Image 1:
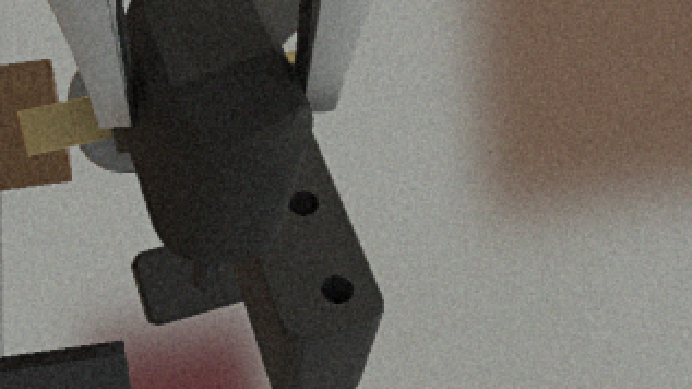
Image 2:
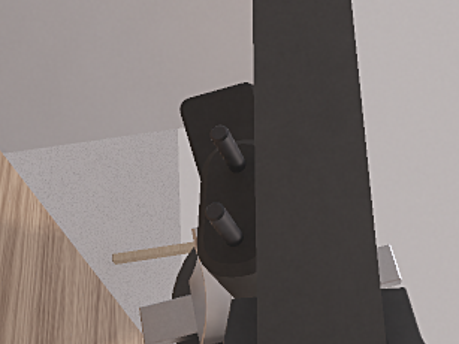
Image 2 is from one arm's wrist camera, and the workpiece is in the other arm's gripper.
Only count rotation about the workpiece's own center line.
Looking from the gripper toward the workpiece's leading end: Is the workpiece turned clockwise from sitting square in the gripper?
no

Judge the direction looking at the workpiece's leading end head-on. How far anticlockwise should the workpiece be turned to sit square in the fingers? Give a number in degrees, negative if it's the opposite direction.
14
